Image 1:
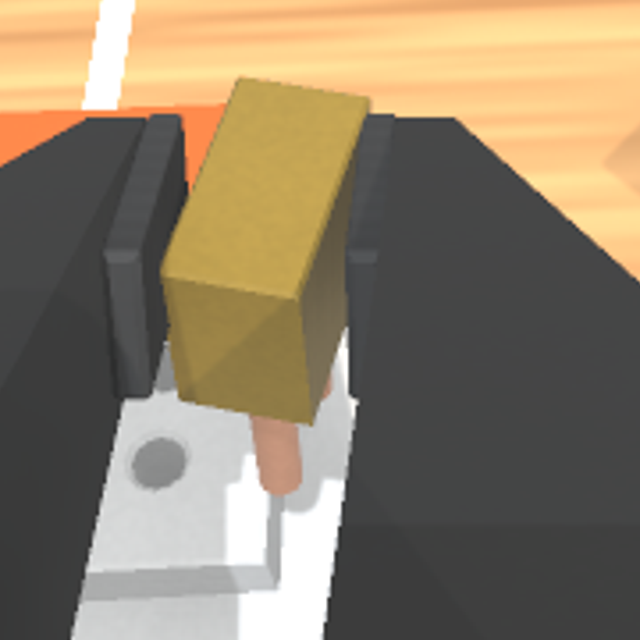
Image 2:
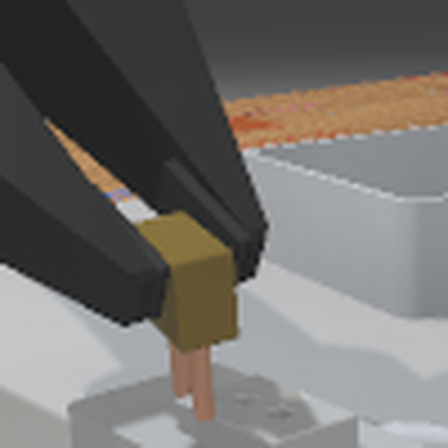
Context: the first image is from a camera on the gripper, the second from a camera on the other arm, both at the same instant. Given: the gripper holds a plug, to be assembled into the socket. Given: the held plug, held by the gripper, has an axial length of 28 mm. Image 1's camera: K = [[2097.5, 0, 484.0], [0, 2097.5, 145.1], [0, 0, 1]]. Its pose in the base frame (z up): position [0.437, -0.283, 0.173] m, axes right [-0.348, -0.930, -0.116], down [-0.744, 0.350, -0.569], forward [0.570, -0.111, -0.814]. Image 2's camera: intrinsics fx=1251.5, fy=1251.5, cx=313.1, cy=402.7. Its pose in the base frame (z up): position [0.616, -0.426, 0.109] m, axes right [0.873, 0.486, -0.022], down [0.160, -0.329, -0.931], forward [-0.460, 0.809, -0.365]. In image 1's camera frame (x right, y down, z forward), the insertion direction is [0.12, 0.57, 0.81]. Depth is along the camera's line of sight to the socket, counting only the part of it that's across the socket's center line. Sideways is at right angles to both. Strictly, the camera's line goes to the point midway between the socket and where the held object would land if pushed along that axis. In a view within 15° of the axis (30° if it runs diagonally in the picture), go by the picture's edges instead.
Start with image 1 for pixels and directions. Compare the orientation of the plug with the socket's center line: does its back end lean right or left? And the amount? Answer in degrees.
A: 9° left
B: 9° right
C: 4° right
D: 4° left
B

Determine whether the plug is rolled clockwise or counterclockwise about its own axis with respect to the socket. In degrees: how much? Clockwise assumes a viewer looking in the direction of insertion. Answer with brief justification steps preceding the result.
Across its tip, its midline runs from (276, 426) to (316, 434)
Matched to the socket, that would run from (275, 430) to (317, 430)
So it's rolled about 13° clockwise
So: 13° clockwise

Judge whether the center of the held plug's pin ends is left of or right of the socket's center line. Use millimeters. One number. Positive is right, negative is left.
8.2

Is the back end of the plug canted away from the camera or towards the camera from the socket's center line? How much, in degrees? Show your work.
Tip at (296, 430)
20 mm back along its center line: (276, 256)
If it were straight, that would be at (237, 288)
The difference has a component of 15.5 px away from the camera
At about 12.83 px/mm, that's 15.5 / 12.83 = 1.2 mm
Its back end leans asin(1.2 / 20) = 3° that way, so its tip points towards the camera
So: 3° away

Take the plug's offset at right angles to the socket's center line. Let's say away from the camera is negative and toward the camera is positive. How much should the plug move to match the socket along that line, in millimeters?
-7.8 mm

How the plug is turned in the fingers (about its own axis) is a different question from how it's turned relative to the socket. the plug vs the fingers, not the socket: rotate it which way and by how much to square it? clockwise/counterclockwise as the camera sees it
counterclockwise, 13°

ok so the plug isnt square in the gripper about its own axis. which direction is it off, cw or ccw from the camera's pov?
cw

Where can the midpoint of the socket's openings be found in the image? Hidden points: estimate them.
(161, 411)

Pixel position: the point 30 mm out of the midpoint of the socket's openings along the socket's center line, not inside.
(46, 189)

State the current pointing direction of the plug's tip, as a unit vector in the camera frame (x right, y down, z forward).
[0.00, 0.67, 0.74]

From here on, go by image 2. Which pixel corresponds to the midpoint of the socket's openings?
(264, 405)

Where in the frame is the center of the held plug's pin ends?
(194, 403)

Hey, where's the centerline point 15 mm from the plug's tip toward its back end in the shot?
(186, 316)

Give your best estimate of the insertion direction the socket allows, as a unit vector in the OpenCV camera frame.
[0.02, 0.93, 0.37]

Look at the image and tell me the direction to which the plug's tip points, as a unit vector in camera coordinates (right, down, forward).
[0.03, 0.86, 0.52]

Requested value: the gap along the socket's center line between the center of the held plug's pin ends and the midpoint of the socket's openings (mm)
2.3

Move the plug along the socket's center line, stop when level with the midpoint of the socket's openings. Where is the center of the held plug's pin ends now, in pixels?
(195, 417)

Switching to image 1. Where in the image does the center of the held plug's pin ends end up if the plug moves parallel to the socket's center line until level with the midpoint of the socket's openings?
(302, 444)

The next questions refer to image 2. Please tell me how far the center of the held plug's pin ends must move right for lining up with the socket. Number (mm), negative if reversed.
10.7

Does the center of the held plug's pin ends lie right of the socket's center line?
no

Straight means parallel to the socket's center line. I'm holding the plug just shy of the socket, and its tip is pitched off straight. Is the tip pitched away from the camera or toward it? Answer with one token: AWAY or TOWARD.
AWAY

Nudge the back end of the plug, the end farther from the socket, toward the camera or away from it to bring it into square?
Away from it
